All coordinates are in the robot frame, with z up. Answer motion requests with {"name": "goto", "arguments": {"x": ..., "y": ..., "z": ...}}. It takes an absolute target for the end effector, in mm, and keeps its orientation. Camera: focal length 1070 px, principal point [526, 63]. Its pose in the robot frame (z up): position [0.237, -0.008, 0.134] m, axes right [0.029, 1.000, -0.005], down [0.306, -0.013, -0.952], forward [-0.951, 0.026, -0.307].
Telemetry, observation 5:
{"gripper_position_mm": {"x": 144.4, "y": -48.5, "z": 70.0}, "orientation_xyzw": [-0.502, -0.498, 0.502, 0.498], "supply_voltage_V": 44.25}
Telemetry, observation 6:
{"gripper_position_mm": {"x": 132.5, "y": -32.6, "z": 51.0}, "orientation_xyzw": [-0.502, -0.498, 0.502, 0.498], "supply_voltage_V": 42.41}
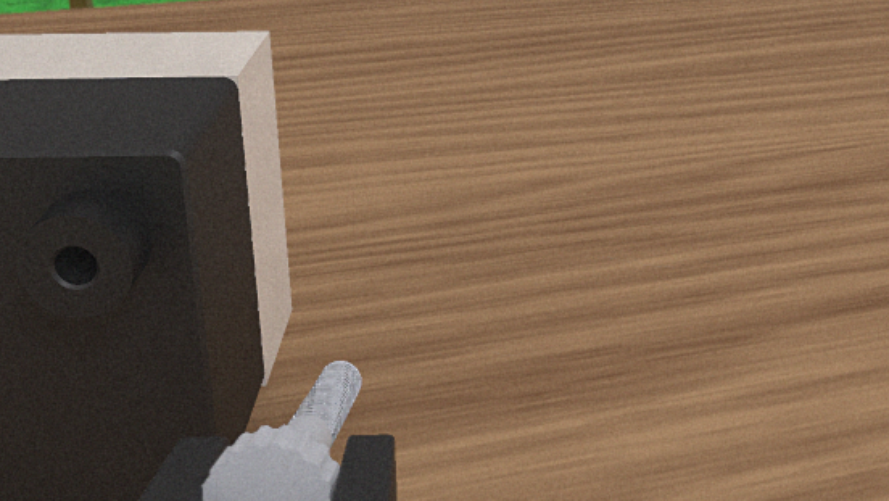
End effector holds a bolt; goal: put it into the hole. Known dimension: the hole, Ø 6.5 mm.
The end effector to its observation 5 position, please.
{"name": "goto", "arguments": {"x": 144.4, "y": -48.5, "z": 70.0}}

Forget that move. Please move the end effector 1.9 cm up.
{"name": "goto", "arguments": {"x": 132.5, "y": -32.6, "z": 70.0}}

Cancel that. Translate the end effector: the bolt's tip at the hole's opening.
{"name": "goto", "arguments": {"x": 112.4, "y": -75.8, "z": 58.5}}
